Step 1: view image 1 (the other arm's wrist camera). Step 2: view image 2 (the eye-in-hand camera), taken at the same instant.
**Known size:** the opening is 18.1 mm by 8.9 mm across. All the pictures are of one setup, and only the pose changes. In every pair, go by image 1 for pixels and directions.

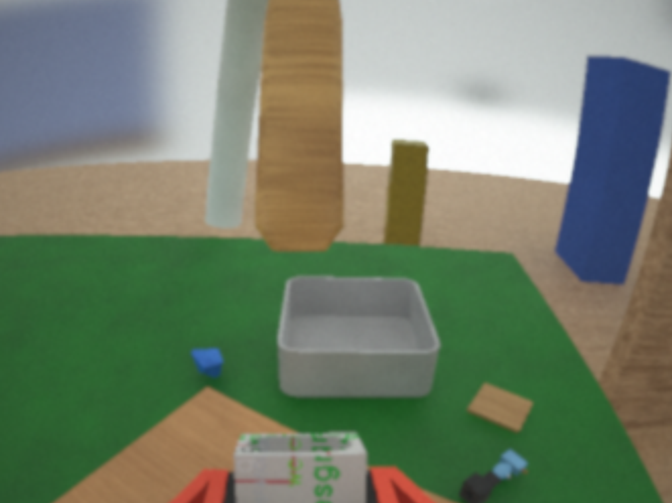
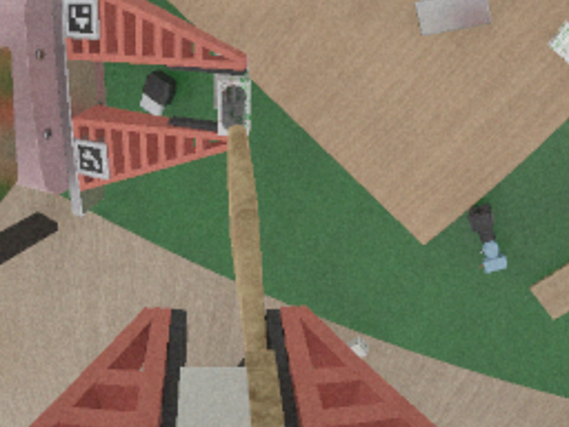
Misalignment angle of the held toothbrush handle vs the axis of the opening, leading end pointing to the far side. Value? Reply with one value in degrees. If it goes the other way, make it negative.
0.0
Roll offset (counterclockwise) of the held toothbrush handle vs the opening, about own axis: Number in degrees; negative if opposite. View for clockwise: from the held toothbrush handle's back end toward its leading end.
0.0
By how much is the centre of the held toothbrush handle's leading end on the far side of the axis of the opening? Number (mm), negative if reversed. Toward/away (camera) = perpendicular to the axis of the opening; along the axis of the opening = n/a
0

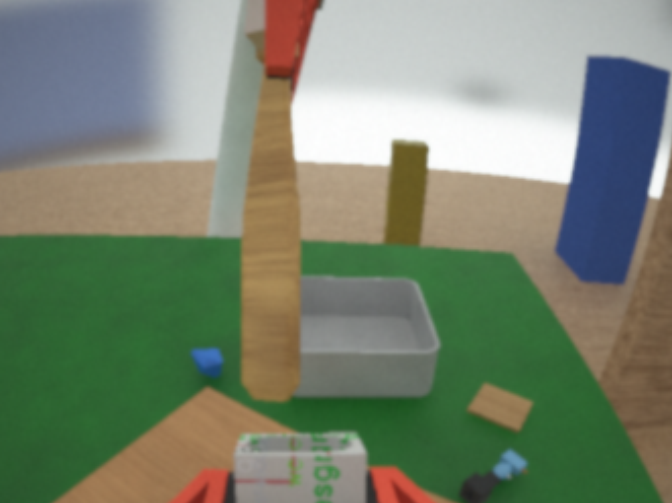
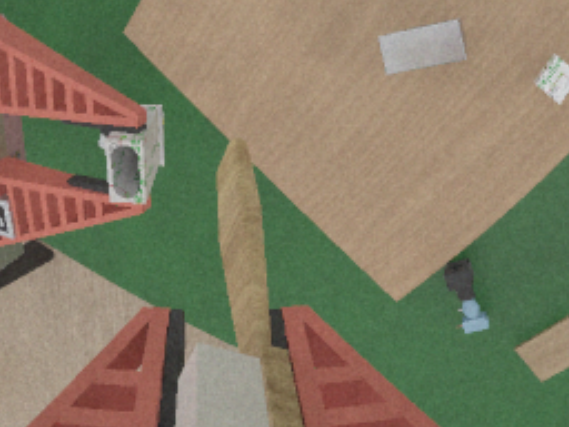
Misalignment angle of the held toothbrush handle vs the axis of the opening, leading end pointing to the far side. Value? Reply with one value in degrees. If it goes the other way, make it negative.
-2.0
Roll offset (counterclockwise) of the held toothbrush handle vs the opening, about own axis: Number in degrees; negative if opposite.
-21.7
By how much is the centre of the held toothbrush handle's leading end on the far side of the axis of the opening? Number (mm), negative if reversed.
+33

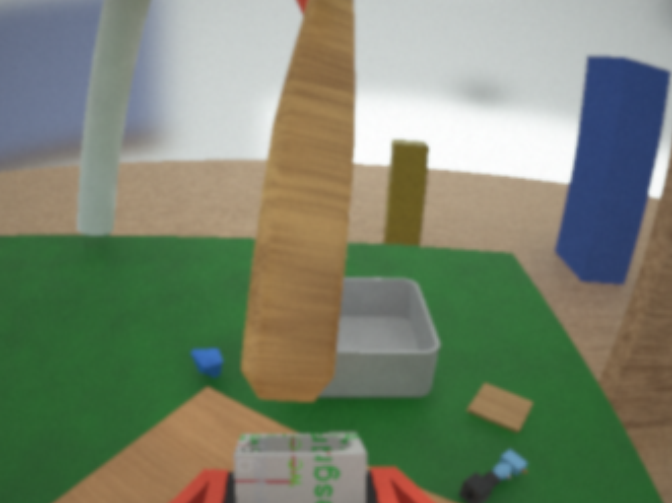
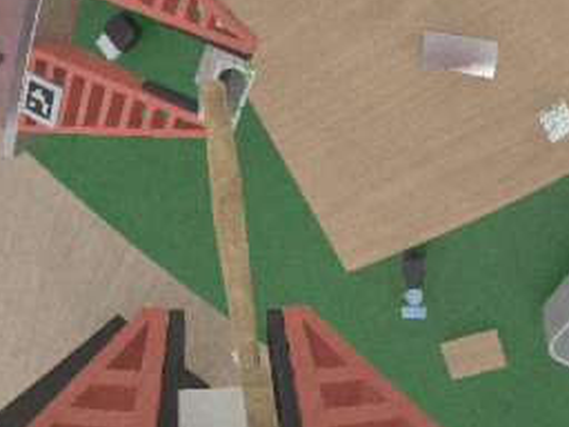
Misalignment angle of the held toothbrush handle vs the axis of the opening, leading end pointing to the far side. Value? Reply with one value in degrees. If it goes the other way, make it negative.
-4.4
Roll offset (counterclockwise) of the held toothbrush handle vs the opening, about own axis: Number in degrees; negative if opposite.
+18.2
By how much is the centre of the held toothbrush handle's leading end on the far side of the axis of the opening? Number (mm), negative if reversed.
-5

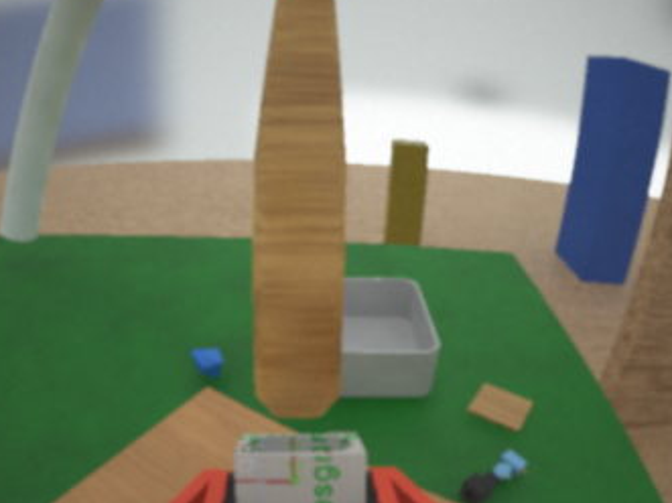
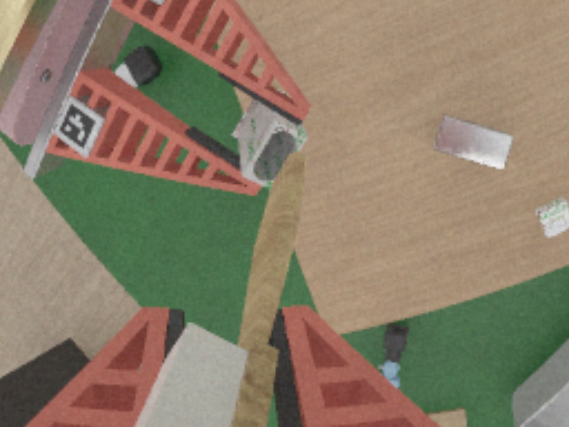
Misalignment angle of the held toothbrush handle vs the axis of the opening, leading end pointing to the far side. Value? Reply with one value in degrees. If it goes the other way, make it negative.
+13.0
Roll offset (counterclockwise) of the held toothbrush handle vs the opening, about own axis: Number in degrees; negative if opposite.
+1.5
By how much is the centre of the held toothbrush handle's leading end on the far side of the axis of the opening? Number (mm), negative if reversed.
+5
